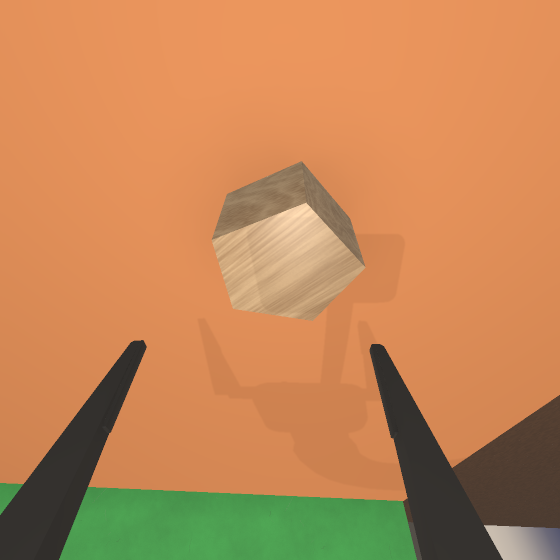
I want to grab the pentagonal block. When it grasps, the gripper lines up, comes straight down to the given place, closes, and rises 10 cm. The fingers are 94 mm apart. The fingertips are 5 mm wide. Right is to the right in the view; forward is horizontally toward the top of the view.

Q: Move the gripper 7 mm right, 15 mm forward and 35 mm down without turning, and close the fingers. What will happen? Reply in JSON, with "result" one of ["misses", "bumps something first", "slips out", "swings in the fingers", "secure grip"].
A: {"result": "secure grip"}

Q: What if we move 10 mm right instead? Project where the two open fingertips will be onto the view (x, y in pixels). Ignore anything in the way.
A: (168, 343) and (393, 347)

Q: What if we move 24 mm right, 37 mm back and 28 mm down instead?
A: (224, 343) and (389, 345)

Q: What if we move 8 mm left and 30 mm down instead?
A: (149, 293) and (340, 296)

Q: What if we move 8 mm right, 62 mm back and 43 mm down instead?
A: (208, 346) and (350, 349)
